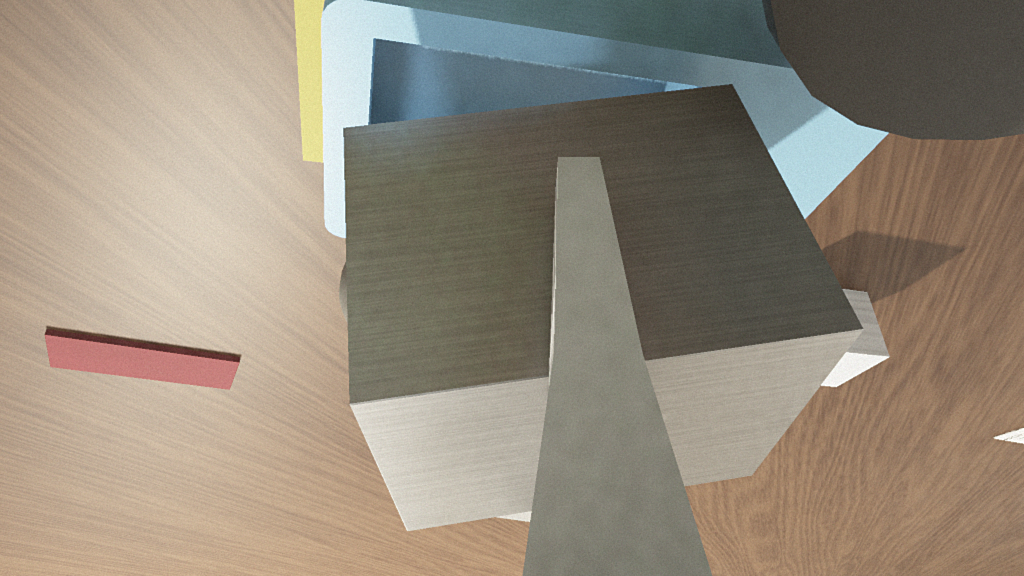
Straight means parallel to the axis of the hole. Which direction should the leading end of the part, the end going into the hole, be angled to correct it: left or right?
right
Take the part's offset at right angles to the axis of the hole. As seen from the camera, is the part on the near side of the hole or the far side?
near
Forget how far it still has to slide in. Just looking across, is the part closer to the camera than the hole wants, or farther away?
closer
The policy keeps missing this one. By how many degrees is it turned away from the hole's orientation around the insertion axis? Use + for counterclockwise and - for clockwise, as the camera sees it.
13°
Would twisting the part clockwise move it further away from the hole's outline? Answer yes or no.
No
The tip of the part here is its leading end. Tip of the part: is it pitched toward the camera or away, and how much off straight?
Away, 4°
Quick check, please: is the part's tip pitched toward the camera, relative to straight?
No
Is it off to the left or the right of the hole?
right
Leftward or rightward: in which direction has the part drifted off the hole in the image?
Rightward
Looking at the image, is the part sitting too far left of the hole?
No
